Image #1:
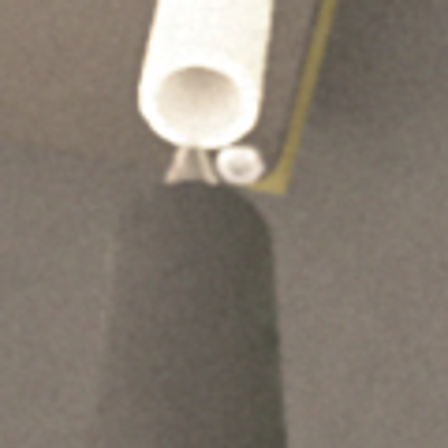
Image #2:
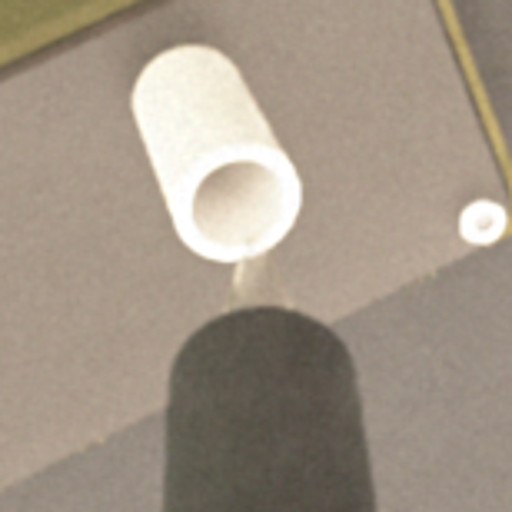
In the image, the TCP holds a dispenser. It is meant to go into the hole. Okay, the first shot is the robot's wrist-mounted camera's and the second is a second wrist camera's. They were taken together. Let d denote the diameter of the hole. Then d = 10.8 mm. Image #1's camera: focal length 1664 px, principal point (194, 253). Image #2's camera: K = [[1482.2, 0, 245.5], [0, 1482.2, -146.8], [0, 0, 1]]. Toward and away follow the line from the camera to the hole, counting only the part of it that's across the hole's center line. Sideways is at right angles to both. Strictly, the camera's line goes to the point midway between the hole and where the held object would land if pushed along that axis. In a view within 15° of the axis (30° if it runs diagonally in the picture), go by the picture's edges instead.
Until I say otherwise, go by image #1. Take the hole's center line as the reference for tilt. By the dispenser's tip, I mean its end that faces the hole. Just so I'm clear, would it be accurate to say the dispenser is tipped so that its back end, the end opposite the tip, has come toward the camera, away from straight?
Yes

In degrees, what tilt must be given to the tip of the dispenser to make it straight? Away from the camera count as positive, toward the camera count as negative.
-11°

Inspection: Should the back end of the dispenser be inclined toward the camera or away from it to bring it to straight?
The back end should be inclined 11° away from the camera.

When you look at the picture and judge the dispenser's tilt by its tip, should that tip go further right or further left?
The tip should go further right.

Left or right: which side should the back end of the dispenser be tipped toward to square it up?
Left
